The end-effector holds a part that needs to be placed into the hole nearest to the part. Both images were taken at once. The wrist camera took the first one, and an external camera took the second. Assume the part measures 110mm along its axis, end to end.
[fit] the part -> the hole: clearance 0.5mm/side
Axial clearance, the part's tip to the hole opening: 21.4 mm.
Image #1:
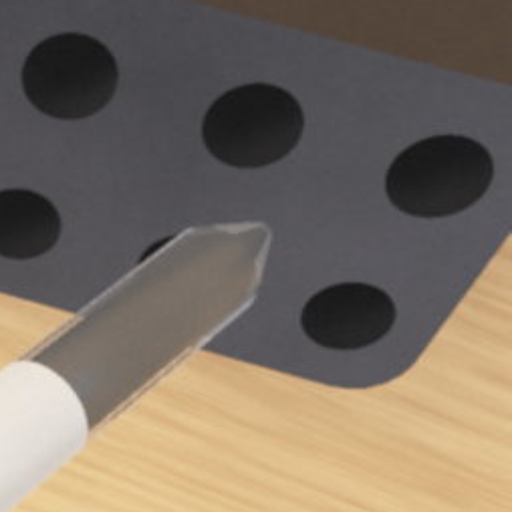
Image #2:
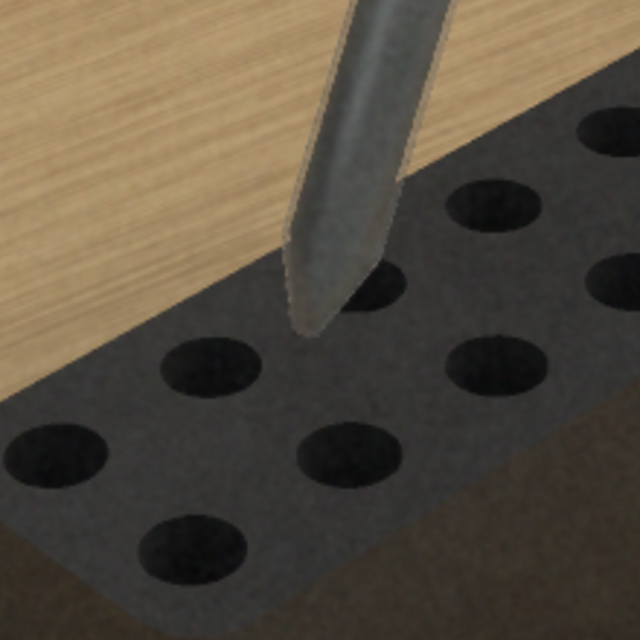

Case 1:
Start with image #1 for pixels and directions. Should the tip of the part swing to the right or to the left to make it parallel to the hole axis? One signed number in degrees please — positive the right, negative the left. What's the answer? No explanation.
-30
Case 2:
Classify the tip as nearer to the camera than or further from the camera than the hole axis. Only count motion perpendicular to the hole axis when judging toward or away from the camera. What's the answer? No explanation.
Further
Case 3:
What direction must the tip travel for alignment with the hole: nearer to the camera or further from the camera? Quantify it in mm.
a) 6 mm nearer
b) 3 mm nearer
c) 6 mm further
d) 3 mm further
a
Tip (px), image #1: [260, 233]
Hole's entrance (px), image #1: [252, 127]
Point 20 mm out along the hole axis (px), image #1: [250, 196]
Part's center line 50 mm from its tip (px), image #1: [62, 393]
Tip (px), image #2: [304, 333]
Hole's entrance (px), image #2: [349, 454]
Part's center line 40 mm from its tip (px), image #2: [383, 67]
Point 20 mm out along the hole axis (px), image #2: [345, 344]
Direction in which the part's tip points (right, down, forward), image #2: [-0.28, 0.95, 0.15]
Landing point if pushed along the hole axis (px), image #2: [309, 451]
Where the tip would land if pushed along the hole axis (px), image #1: [261, 157]
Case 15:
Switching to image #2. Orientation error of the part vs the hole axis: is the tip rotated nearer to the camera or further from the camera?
Nearer
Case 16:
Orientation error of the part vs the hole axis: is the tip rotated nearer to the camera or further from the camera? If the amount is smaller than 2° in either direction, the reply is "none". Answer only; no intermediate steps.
Nearer
